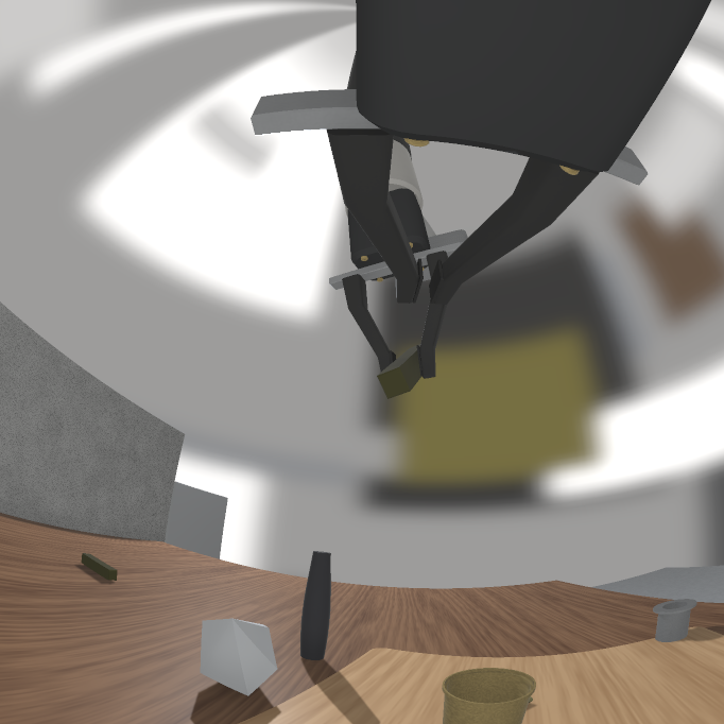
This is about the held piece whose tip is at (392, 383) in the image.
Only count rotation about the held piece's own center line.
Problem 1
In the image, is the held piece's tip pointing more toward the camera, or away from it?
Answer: Toward
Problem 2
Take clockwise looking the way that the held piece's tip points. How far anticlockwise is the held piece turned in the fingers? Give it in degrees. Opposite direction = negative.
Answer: -11
